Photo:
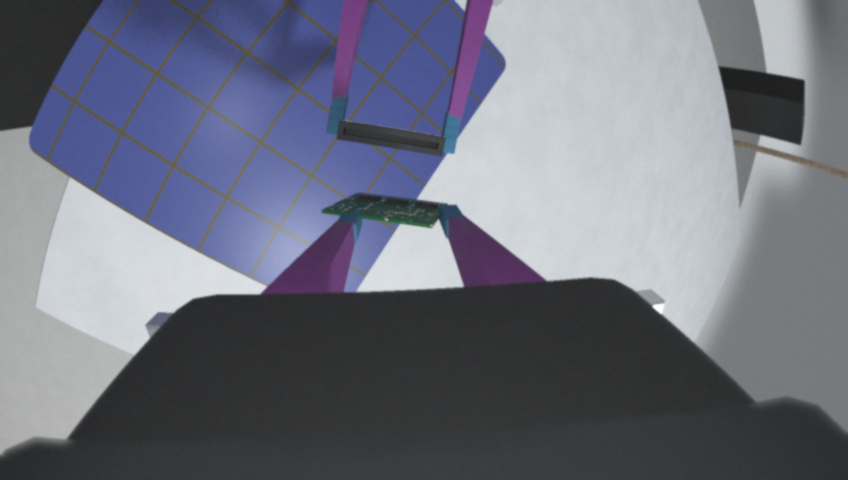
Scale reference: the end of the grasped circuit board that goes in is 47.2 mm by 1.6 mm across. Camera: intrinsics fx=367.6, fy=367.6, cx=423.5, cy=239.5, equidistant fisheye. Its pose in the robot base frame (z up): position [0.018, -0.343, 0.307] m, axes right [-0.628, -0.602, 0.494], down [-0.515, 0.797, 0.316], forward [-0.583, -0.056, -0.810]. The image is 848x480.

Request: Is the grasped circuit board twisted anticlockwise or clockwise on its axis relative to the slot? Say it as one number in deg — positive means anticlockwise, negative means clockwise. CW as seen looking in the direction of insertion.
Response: 6
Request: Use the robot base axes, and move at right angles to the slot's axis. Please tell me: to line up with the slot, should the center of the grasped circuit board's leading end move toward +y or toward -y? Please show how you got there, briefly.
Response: Move to the right ≈ -4.9 mm, along [-0.65, -0.62, 0.43]
Move toward the bottom of the picture ≈ -30.2 mm, along [-0.68, 0.74, 0.04]
y: -4.9 × -0.62 + -30.2 × 0.74 = -19.3 mm
Answer: -y
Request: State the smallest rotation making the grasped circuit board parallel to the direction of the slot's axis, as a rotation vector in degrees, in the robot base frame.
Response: [10, -13, 0]
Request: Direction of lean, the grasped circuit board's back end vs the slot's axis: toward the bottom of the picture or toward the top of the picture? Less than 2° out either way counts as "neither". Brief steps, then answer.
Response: Leading end at (401, 198)
30 mm back along its center line: (383, 212)
If it were straight, that would be at (402, 214)
The difference has a component of 1.6 px toward the top of the picture
At about 2.27 px/mm, that's 1.6 / 2.27 = 0.7 mm
Its back end leans asin(0.7 / 30) = 1° that way, so its leading end points toward the bottom of the picture
Answer: neither
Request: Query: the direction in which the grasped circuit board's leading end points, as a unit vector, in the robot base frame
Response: [-0.52, -0.41, -0.75]
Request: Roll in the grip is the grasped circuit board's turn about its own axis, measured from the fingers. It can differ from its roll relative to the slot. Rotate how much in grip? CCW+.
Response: +6°
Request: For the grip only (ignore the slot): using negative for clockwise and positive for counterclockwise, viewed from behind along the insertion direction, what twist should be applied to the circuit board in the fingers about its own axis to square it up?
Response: 6°
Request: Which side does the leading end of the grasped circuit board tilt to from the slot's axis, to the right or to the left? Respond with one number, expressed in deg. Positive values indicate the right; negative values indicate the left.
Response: 16
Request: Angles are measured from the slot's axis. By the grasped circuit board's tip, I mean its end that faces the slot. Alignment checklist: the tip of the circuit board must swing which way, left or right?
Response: left
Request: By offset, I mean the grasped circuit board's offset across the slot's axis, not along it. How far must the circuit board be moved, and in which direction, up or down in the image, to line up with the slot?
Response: 30.2 mm up
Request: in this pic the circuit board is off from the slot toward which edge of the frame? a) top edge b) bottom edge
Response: b
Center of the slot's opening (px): (391, 138)
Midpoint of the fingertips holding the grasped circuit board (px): (400, 214)
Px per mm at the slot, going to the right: 2.0
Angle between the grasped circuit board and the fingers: 16°
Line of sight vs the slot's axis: 3°
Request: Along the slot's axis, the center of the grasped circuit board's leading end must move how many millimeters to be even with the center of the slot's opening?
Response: Unclear when looking along the axis: roughly 0 to 18 mm. A look from the side would settle it.
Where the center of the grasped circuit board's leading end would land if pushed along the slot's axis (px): (401, 195)
